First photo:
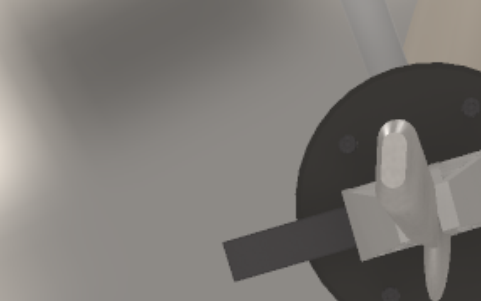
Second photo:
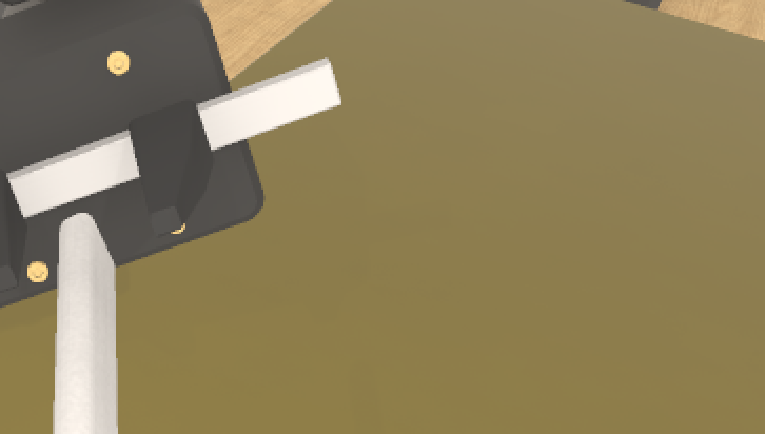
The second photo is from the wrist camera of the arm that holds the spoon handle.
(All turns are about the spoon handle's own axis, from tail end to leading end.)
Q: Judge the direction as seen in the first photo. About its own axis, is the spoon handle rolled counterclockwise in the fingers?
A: no
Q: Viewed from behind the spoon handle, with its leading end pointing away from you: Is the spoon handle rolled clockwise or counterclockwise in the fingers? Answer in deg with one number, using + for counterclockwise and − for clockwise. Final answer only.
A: +18
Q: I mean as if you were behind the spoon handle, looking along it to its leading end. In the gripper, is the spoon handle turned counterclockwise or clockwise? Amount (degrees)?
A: 18° counterclockwise
